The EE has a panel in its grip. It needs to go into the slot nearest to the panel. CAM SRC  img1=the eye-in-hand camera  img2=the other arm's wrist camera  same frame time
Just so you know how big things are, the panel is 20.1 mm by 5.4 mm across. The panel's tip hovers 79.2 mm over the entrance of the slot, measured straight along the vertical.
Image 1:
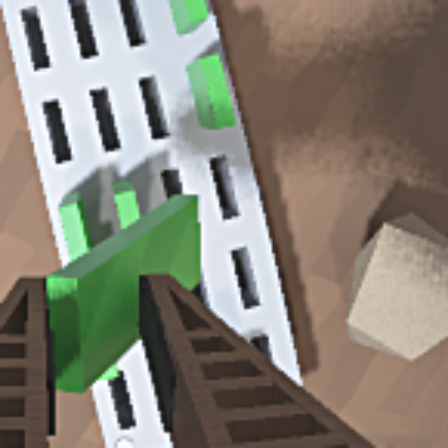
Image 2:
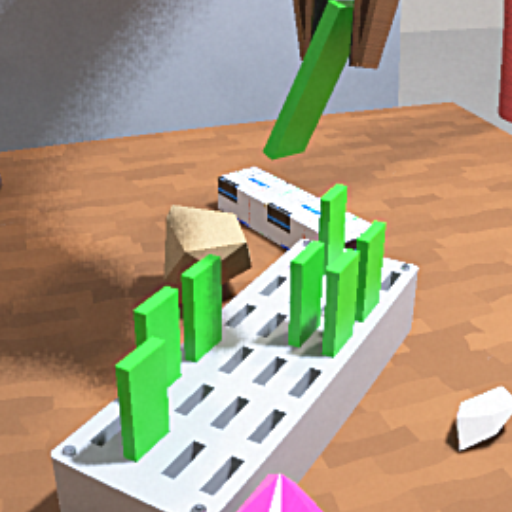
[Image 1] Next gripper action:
Tilt the panel's rear end 23° right and 7° up in the image, pivoting on its leading end. Twist it 13° counterclockwise, as seen from its rear end. Move the panel 4.1 mm right and 0.9 mm up in the image. Then push it straight in.
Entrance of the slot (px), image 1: (176, 200)
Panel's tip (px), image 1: (188, 237)
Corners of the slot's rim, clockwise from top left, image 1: (160, 171), (177, 167), (192, 229), (174, 233)
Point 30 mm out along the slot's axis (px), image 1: (185, 210)
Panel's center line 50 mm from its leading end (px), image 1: (102, 307)
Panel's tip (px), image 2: (283, 152)
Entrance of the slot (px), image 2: (272, 324)
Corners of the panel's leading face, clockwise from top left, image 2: (262, 152), (294, 144), (303, 152), (271, 160)
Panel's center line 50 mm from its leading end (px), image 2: (334, 40)
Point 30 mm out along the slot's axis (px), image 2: (273, 263)
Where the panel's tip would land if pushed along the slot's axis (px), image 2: (280, 327)
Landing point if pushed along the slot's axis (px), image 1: (163, 203)
